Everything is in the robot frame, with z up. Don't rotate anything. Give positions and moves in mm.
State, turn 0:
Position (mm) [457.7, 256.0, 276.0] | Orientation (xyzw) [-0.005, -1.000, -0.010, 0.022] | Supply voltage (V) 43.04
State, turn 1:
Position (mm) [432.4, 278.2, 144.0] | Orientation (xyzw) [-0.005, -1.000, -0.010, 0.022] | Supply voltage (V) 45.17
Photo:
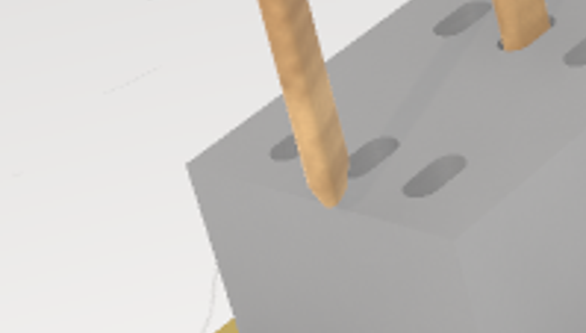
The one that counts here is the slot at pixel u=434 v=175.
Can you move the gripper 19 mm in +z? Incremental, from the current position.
[0.0, 0.0, 19.0]

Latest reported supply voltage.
45.17 V
